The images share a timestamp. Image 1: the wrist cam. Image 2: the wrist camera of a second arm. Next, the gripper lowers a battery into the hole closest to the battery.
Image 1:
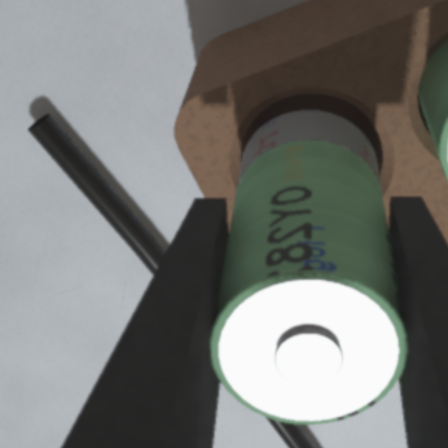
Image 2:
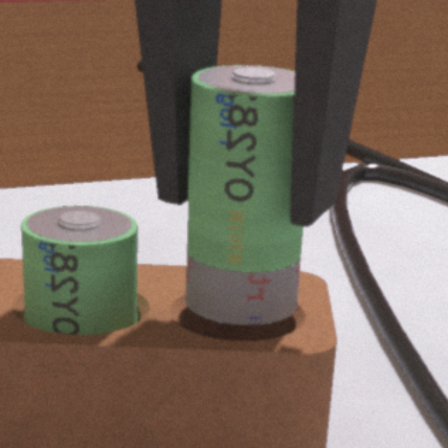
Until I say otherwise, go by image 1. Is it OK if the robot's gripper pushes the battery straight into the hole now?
Yes. It's lined up and straight, so slide it straight in.
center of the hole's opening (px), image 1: [311, 163]
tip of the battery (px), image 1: [309, 171]
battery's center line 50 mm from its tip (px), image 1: [308, 353]
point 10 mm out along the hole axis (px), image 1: [312, 189]
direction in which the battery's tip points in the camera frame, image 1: [0.00, -0.43, 0.90]
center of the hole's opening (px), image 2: [237, 312]
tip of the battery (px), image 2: [241, 303]
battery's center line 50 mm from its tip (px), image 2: [254, 78]
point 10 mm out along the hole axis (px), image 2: [239, 271]
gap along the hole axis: 2.2 mm
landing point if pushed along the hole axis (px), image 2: [240, 312]
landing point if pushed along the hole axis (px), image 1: [309, 166]
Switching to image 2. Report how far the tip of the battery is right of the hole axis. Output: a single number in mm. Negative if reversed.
0.7
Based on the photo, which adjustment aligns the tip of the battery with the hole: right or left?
left
